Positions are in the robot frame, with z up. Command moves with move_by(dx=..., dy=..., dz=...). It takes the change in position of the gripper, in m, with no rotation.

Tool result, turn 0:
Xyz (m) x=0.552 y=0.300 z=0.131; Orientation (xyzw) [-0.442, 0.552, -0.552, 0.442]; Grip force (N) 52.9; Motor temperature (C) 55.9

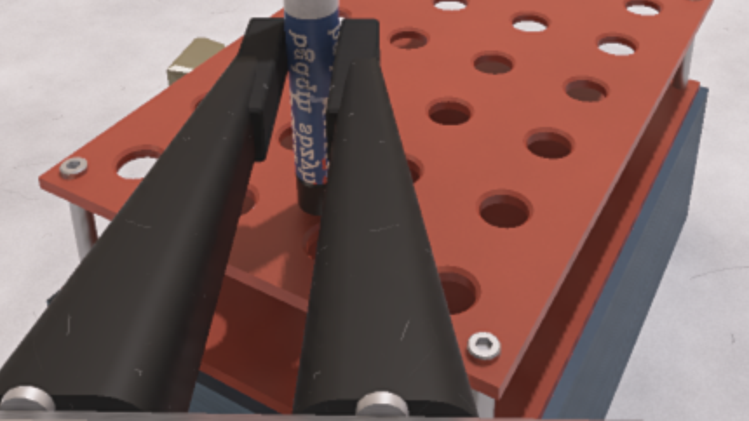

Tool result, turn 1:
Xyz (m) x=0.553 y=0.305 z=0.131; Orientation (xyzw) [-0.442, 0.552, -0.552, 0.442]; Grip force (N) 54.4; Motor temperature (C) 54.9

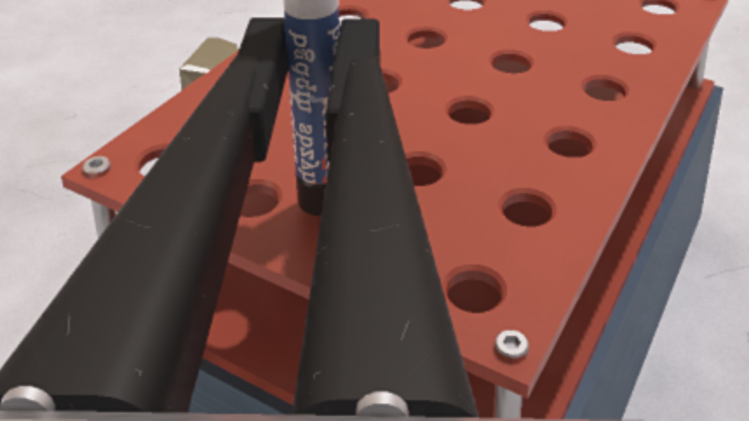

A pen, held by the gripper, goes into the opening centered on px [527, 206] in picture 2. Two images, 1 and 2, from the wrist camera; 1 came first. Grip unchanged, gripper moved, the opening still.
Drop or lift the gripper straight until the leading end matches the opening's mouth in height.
move_by(dx=0.000, dy=0.000, dz=-0.002)
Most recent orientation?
[-0.442, 0.552, -0.552, 0.442]
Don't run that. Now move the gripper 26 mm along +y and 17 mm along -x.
move_by(dx=-0.017, dy=0.026, dz=0.000)
